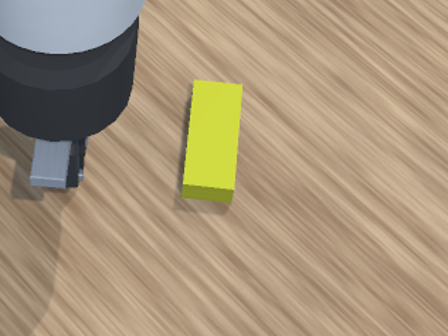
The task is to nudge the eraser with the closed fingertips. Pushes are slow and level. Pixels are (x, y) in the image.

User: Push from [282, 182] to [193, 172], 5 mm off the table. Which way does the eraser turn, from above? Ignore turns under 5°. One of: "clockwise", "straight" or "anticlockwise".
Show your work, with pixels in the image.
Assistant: In the image, it goes mostly left.
The center of mass is at [212, 140].
The push's line passes below the center of mass.
Pushing left, below the center of mass, turns it clockwise.
Answer: clockwise
